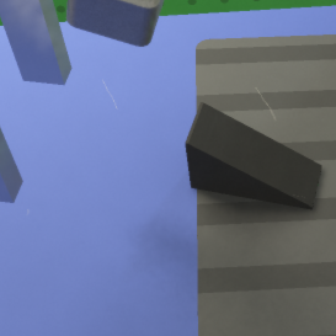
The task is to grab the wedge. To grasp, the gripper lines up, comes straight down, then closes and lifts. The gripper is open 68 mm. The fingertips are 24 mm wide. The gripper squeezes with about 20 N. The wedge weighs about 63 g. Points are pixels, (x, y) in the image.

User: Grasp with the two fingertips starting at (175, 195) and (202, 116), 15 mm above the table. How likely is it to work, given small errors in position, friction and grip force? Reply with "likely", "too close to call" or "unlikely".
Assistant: likely
